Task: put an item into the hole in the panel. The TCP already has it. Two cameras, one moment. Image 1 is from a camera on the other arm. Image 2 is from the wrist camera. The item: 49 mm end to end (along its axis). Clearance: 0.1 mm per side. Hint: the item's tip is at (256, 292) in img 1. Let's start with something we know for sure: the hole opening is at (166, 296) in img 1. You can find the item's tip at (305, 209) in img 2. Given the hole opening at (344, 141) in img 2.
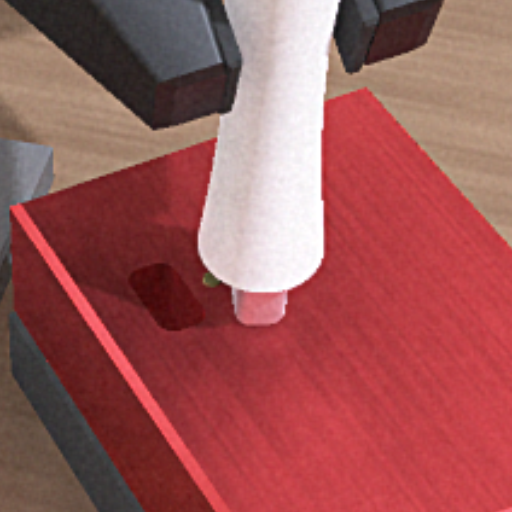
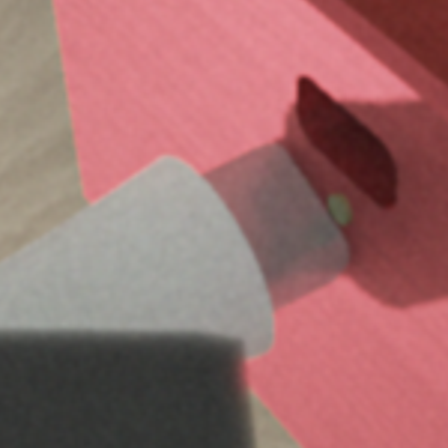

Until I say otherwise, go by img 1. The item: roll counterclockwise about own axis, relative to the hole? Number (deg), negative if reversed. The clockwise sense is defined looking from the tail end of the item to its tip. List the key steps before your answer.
Across its tip, its midline runs from (232, 294) to (279, 291)
Matched to the hole, that would run from (235, 300) to (277, 285)
So it's rolled about 23° clockwise
Answer: -23
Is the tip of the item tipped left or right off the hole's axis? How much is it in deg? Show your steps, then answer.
Tip at (256, 292)
30 mm back along its center line: (275, 61)
If it were straight, that would be at (278, 62)
The difference has a component of 2.4 px left
At about 10.76 px/mm, that's 2.4 / 10.76 = 0.2 mm
Its tail end leans asin(0.2 / 30) = 0° that way
Answer: 0°
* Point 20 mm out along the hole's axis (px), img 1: (173, 150)
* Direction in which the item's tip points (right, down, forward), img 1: [0.08, 0.61, 0.79]
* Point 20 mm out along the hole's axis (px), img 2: (51, 286)
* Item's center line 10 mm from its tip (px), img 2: (173, 275)
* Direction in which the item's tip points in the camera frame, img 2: [0.89, -0.44, 0.14]
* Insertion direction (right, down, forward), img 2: [0.89, -0.44, 0.13]
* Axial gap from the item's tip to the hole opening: 0.2 mm
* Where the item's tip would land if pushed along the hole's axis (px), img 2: (307, 208)
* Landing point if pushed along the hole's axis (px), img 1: (256, 294)
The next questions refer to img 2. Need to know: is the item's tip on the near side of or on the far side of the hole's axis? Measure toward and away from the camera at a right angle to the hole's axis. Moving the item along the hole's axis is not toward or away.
Far side
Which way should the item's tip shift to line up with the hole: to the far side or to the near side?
Near side
